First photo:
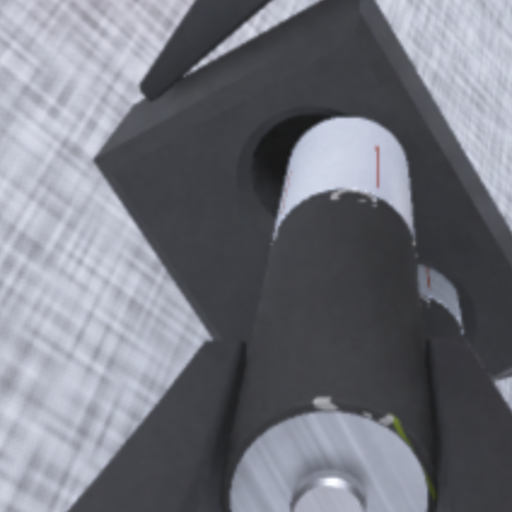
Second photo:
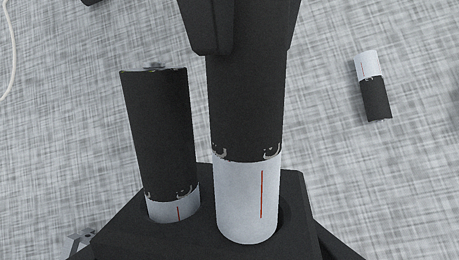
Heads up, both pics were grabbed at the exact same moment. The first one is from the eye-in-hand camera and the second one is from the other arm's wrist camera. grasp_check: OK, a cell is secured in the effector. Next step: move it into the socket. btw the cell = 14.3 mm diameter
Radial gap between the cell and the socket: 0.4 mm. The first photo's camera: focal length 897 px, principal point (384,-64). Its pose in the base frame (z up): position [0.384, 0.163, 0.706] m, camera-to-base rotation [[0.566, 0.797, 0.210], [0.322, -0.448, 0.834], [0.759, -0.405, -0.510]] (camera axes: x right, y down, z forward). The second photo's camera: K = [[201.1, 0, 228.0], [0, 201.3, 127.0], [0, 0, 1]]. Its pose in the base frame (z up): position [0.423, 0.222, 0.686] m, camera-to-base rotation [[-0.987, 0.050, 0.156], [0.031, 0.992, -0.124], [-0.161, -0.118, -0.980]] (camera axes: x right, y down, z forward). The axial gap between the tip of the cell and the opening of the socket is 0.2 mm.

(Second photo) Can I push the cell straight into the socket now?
Not yet. Move the cell 0.20 cm right and 0.40 cm farther from the camera. Then push it straight in.
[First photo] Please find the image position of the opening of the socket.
(311,177)
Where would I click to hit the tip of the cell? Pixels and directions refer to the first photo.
(348,172)
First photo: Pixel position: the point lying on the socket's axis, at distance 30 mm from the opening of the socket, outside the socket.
(288,326)
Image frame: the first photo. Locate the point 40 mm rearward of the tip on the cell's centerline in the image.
(335,396)
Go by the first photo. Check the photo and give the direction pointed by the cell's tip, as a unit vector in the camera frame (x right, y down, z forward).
[-0.01, -0.17, 0.99]
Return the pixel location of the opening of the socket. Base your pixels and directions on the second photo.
(254,208)
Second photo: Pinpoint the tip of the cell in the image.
(246,219)
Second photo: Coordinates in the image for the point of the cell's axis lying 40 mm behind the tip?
(245,36)
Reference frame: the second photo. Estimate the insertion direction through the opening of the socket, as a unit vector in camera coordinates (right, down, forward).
[0.04, 0.94, 0.33]
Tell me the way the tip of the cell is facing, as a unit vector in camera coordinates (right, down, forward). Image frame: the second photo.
[0.04, 0.94, 0.34]
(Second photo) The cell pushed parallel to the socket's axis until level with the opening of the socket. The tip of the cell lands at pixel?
(246,219)
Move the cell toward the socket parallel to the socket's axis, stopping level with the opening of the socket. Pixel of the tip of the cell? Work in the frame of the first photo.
(348,171)
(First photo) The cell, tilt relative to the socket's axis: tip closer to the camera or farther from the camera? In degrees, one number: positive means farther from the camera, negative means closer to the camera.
0
